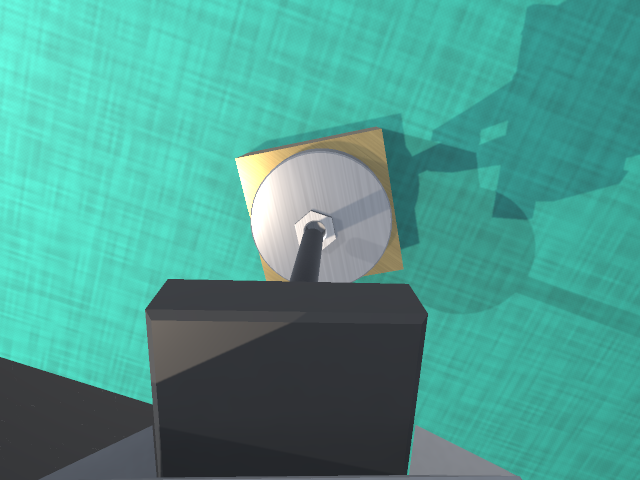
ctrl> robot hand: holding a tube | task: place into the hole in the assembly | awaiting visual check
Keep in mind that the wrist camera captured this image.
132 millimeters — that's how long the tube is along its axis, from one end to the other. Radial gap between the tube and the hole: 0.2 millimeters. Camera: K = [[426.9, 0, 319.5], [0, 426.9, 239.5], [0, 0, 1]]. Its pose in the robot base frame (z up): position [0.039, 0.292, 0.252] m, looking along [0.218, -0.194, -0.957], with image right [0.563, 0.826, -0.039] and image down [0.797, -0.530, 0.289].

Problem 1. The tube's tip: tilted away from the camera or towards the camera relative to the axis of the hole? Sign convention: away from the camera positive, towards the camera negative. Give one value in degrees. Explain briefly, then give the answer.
If it were straight, the tube would be seen about 17° from end-on
It's seen about 16° from end-on
Its back end leans 17 - 16 = 1° towards the camera, so its tip points away from the camera
Answer: +1

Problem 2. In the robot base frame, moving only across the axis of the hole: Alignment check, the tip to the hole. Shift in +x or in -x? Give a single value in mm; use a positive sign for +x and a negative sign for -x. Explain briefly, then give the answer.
Move right ≈ 0.6 mm, along [0.71, 0.71, 0.00]
Move away from the camera ≈ -1.1 mm, along [0.71, -0.71, 0.00]
x: 0.6 × 0.71 + -1.1 × 0.71 = -0.4 mm
Answer: -0.4

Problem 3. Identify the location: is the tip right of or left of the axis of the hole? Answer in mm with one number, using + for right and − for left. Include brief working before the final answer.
Tip at (312, 238), hole at (315, 231)
Gap along the axis ≈ 8.8 mm
Pushed straight in, it lands at (313, 233)
Its miss has a component of 1.2 px left
Scale that way ≈ 1.94 px/mm
Offset = 1.2 / 1.94 = 0.6 mm
Answer: -0.6

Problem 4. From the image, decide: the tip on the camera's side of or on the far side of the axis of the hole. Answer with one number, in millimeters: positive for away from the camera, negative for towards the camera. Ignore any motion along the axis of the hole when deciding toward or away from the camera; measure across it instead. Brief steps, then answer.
Tip at (312, 238), hole at (315, 231)
Gap along the axis ≈ 8.8 mm
Pushed straight in, it lands at (313, 233)
Its miss has a component of 2.0 px away from the camera
Scale that way ≈ 1.86 px/mm
Offset = 2.0 / 1.86 = 1.1 mm
Answer: +1.1

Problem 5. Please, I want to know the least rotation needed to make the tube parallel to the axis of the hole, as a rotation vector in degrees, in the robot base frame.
[0, 1, 0]

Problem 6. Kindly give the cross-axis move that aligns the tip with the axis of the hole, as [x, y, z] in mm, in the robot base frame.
[-0.3, 1.2, 0.0]

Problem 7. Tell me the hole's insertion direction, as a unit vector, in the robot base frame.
[0.00, 0.00, -1.00]
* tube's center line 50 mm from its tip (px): (305, 274)
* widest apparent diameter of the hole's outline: 21 px
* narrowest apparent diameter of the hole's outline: 20 px
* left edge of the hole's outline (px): (305, 229)
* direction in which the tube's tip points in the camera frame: [0.04, -0.28, 0.96]
